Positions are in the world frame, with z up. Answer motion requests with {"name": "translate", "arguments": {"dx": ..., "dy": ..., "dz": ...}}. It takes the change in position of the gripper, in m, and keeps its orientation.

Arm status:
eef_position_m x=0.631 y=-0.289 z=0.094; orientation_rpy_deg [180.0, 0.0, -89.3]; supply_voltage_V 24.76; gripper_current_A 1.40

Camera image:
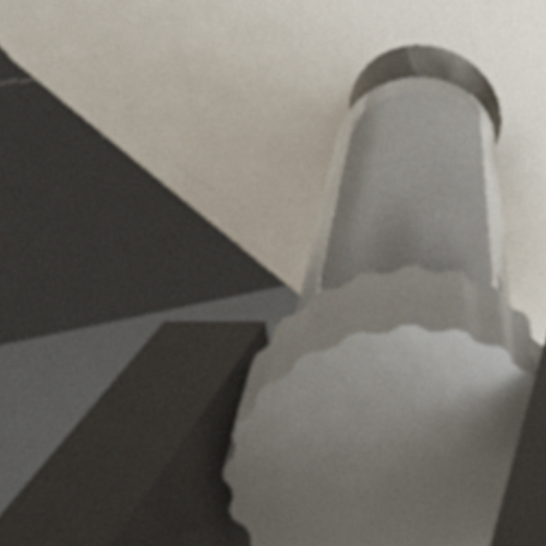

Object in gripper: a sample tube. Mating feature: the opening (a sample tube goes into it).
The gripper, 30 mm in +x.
{"name": "translate", "arguments": {"dx": 0.030, "dy": 0.000, "dz": 0.000}}

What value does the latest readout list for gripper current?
1.40 A

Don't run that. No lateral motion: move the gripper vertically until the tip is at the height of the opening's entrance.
{"name": "translate", "arguments": {"dx": 0.000, "dy": 0.000, "dz": -0.004}}
